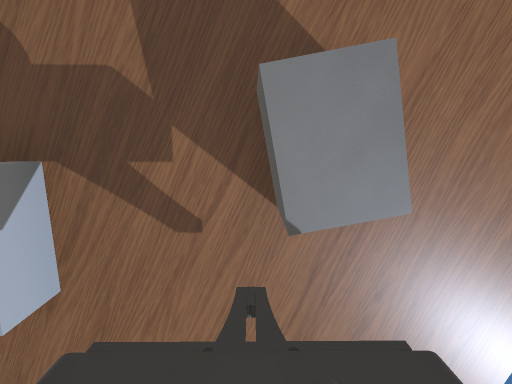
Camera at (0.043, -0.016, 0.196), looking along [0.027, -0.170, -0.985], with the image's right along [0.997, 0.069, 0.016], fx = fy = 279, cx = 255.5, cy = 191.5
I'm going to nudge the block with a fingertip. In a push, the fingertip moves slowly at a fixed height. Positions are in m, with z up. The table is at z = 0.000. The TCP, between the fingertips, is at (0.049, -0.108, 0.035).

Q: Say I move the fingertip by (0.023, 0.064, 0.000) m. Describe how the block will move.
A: It slides along with almost no turn.

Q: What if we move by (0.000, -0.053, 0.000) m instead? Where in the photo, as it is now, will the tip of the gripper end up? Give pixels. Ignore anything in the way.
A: (245, 366)

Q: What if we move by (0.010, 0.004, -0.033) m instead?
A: (264, 264)

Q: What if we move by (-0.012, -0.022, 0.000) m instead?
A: (229, 323)

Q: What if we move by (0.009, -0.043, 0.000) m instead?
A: (260, 353)
